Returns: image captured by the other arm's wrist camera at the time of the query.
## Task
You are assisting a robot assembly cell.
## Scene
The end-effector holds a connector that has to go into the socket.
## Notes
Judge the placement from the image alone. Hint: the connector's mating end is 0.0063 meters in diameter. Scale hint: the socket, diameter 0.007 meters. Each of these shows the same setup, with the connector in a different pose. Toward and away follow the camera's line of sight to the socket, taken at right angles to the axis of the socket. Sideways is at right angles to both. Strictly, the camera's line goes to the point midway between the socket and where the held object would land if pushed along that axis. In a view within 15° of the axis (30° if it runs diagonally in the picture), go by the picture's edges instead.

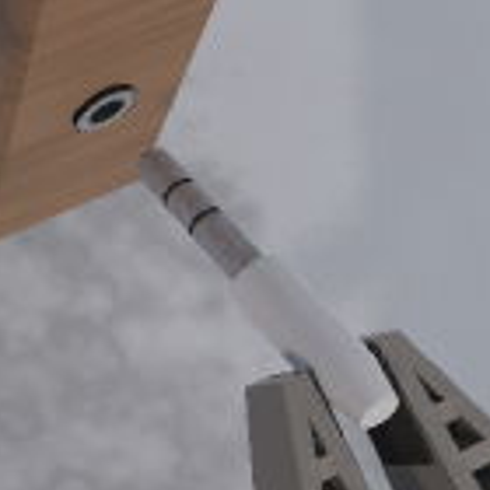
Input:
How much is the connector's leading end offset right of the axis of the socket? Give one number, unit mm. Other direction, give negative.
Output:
1.6
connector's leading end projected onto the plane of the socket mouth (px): (114, 107)

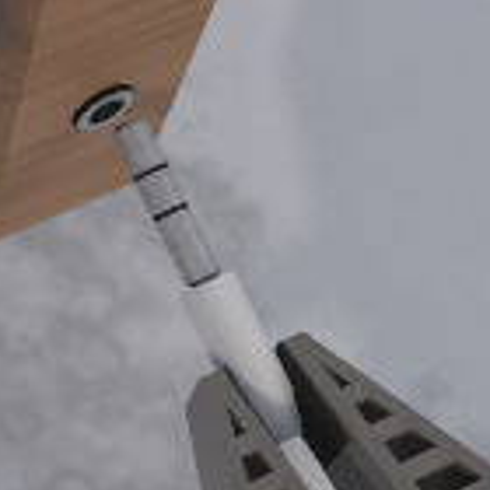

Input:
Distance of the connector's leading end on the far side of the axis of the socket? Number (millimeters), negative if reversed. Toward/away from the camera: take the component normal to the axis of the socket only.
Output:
0.9

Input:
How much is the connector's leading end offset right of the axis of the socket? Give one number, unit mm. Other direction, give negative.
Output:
1.7
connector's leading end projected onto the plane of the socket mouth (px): (116, 107)

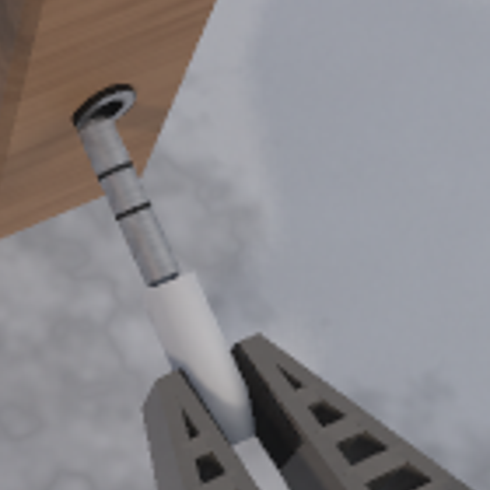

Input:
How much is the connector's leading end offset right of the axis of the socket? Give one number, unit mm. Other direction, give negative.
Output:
-2.9
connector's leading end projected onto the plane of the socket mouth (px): (90, 117)

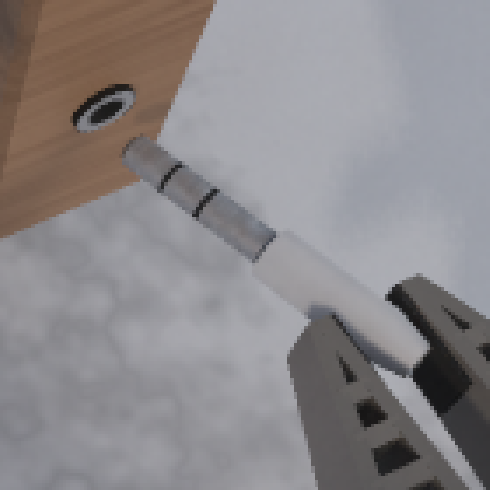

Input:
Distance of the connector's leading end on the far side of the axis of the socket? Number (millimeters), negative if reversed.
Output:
7.0

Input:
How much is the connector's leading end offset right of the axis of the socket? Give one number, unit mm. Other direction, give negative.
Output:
0.2
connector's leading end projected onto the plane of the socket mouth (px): (115, 123)

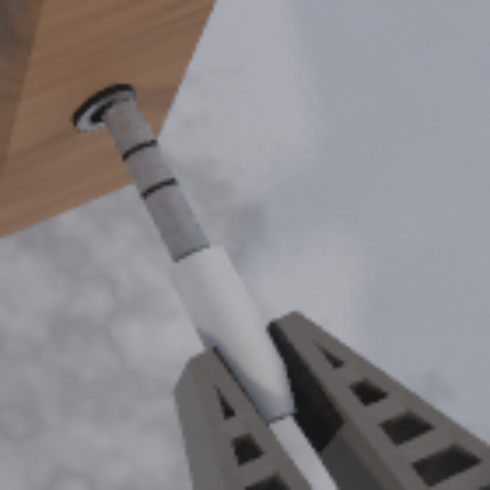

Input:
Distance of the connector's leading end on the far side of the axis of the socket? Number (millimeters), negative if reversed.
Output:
-0.6

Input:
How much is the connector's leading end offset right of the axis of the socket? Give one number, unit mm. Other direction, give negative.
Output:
2.0
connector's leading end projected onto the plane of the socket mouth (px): (115, 104)

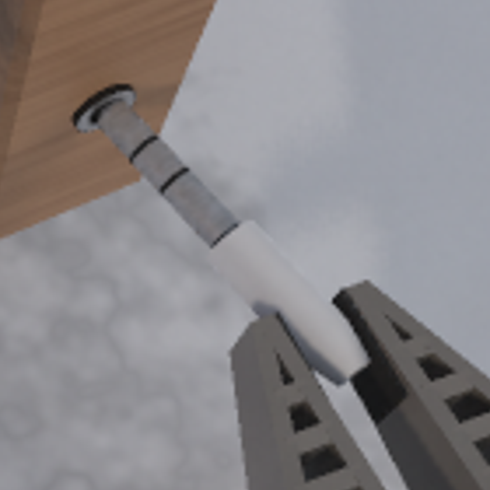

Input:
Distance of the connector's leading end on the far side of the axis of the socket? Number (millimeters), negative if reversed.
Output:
-1.3

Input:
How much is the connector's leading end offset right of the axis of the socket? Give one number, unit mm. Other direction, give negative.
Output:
0.4
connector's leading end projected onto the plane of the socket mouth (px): (106, 107)

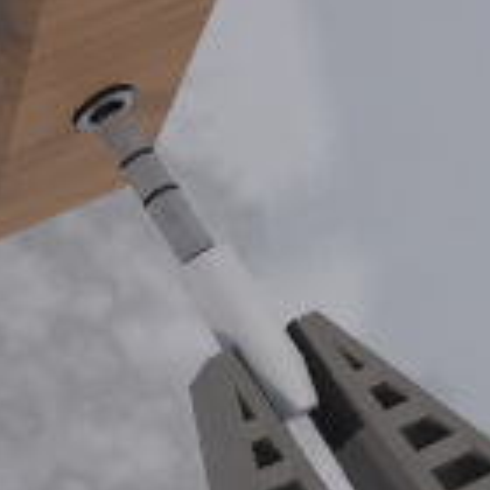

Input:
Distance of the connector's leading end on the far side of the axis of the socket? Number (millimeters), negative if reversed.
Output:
0.0

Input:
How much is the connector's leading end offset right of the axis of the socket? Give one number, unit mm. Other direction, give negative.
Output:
0.0
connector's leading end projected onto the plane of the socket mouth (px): (106, 111)

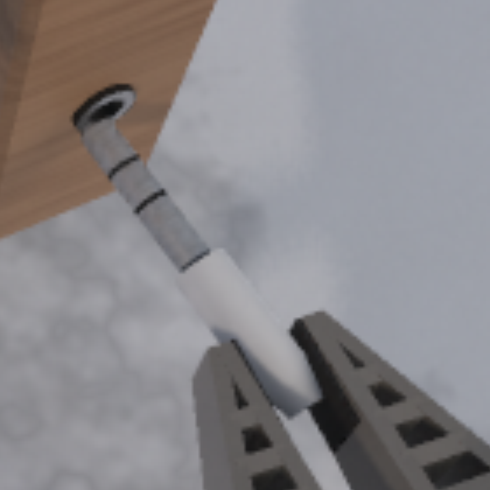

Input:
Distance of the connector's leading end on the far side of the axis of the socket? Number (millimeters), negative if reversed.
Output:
0.7

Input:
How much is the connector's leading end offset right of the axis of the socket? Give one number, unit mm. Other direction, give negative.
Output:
-3.4
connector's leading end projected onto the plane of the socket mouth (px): (90, 123)
